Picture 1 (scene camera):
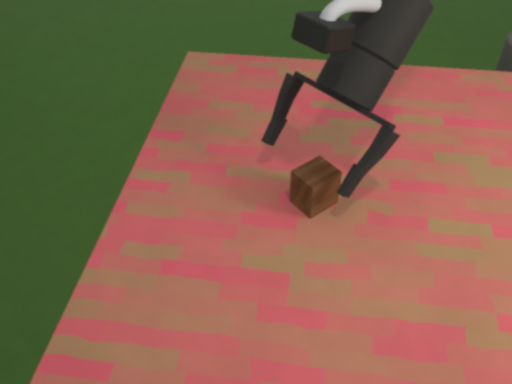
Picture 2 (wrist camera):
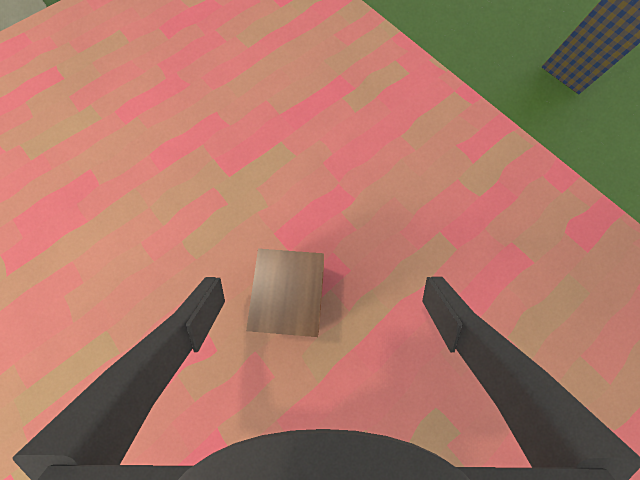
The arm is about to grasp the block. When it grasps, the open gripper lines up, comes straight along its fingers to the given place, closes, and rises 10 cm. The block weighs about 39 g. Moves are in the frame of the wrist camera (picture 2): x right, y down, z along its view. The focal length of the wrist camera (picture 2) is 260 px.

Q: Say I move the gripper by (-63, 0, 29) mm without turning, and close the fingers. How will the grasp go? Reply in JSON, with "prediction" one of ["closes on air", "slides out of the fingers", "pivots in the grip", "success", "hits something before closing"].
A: {"prediction": "hits something before closing"}

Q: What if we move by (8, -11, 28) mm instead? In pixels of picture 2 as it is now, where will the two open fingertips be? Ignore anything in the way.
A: (252, 263) and (419, 263)

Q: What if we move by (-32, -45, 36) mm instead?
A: (195, 211) and (354, 210)

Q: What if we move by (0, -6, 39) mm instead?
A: (244, 269) and (400, 268)

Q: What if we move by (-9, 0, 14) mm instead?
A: (217, 285) and (399, 284)

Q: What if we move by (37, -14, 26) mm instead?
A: (298, 258) and (466, 258)
